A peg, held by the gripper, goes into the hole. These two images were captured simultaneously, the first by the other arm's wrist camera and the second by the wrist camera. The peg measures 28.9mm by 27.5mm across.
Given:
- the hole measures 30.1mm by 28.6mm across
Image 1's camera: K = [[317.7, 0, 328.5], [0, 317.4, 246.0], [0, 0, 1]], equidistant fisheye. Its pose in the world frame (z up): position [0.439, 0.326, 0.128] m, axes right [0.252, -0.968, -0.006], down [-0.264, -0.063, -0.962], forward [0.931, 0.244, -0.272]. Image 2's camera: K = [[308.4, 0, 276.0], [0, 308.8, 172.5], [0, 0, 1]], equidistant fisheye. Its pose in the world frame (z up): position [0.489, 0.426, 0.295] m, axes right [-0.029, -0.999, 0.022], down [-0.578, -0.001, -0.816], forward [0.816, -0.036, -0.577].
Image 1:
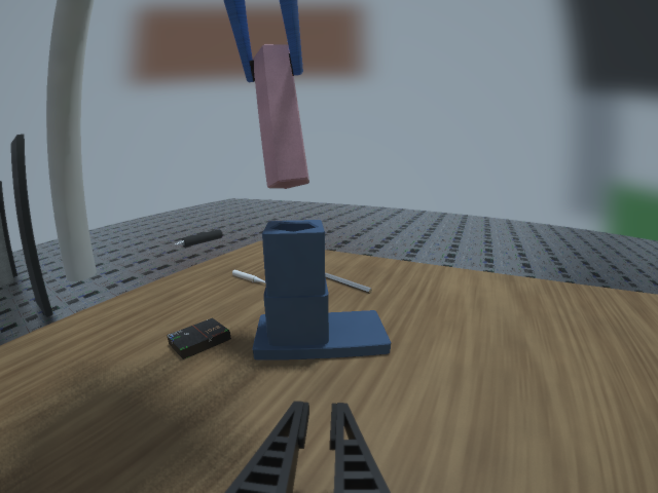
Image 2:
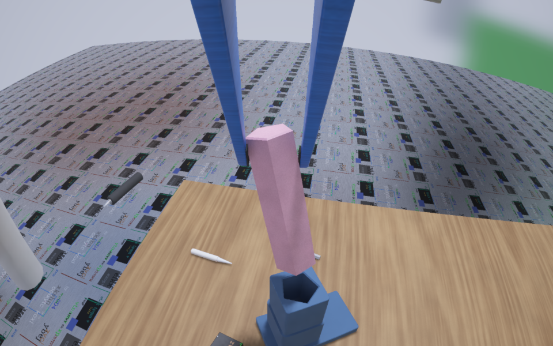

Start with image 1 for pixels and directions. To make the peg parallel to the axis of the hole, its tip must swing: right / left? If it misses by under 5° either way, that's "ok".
Left

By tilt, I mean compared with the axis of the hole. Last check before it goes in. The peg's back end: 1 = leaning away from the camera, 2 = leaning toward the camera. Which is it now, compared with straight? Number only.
1

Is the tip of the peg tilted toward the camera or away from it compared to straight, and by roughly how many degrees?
Toward the camera, 15°

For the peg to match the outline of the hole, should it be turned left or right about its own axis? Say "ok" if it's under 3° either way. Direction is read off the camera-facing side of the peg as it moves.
Right

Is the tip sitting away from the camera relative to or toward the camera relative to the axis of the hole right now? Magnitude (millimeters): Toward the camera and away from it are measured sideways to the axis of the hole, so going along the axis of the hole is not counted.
Away, 5.7 mm

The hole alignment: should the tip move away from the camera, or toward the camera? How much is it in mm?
Toward, 5.7 mm

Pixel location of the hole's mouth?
(294, 225)

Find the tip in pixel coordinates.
(290, 184)

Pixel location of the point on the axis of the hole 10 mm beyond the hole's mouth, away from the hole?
(293, 210)

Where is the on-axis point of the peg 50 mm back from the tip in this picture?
(280, 114)

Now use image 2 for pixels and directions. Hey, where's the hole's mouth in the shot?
(299, 287)

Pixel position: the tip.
(296, 263)

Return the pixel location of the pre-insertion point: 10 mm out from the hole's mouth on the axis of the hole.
(300, 280)

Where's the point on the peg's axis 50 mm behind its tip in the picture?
(284, 206)

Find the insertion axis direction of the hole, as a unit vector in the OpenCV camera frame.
[-0.02, 0.82, 0.58]

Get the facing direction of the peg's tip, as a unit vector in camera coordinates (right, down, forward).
[0.19, 0.90, 0.40]

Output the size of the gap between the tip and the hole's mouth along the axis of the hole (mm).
26.5 mm

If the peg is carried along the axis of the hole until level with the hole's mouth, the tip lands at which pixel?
(294, 282)

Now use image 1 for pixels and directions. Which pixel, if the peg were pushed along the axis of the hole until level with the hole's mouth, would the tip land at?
(291, 224)

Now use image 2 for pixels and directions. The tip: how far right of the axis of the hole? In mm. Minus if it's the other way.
-4.5

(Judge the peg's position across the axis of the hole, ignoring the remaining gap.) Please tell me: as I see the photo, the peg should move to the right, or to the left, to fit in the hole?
To the right
